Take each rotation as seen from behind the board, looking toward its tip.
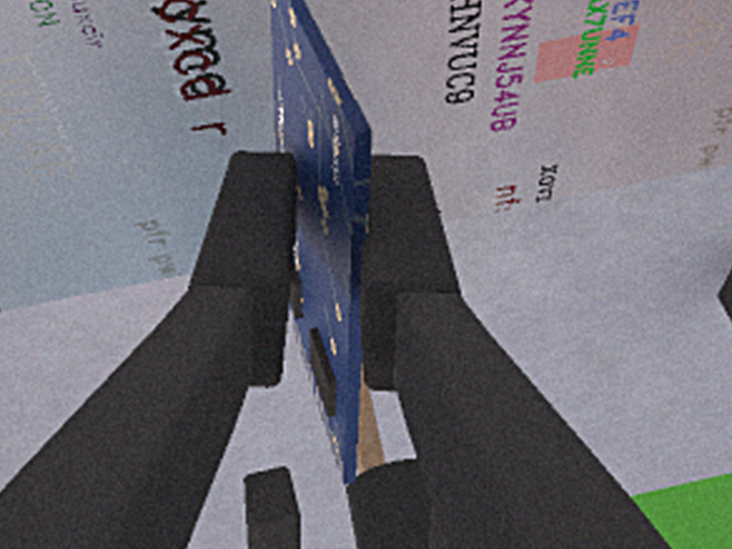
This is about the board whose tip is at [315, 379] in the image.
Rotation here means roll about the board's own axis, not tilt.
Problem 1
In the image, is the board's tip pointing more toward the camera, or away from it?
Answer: Away

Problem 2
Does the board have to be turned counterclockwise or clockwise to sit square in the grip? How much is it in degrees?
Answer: Clockwise, 19 deg
